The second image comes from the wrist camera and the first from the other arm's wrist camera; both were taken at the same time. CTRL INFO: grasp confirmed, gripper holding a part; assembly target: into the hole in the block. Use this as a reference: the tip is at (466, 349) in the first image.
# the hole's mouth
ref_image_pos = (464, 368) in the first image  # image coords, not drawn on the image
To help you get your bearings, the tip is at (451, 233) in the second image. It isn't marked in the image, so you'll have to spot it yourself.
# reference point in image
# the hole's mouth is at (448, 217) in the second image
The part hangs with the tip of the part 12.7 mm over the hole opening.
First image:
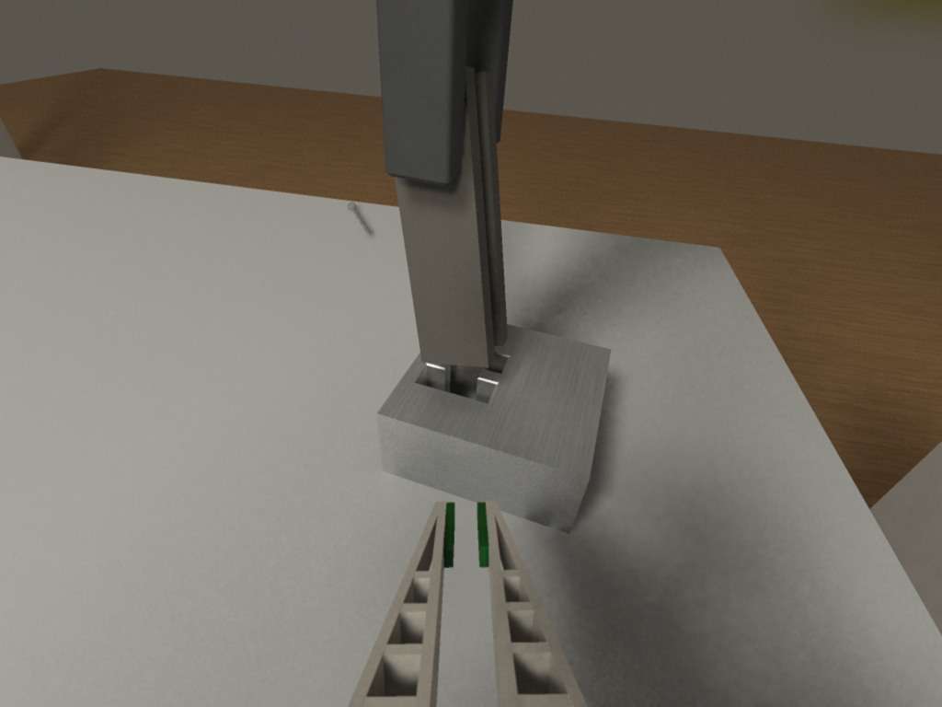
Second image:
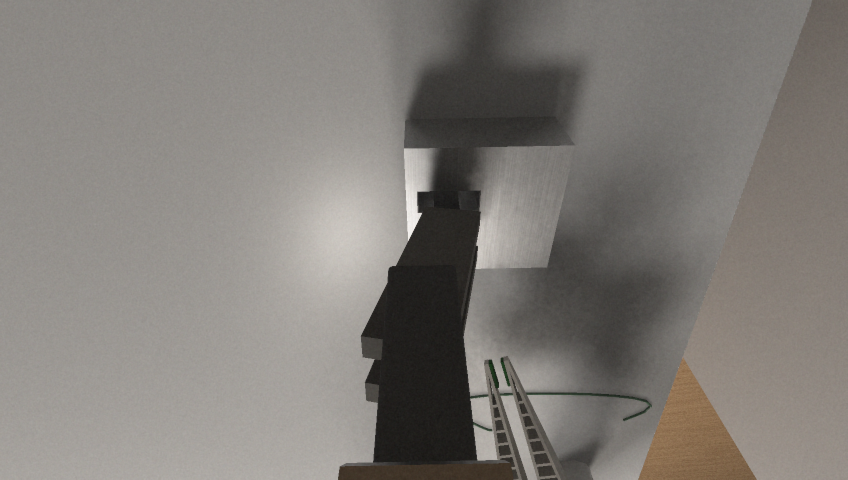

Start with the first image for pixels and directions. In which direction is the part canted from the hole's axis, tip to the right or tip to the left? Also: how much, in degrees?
9 deg right
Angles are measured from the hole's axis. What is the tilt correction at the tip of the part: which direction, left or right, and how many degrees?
Left, 9°
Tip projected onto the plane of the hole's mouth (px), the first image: (464, 371)
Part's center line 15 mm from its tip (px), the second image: (447, 247)
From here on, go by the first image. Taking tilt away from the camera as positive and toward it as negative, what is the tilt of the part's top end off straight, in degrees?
+13°
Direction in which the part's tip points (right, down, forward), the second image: [0.20, -0.47, 0.86]
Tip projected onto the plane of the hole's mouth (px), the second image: (450, 220)
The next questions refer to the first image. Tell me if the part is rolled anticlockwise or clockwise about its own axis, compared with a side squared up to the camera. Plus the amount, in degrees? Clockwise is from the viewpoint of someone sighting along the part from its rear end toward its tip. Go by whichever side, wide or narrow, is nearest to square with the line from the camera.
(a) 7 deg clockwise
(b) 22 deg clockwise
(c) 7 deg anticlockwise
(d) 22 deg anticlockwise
b
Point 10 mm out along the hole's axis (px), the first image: (465, 351)
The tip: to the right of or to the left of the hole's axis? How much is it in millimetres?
0.5 mm right
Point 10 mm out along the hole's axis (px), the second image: (449, 227)
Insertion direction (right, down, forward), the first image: [-0.06, 0.78, 0.63]
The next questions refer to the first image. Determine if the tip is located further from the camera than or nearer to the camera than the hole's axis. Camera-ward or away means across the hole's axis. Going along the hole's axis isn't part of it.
Nearer
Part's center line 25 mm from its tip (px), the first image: (460, 294)
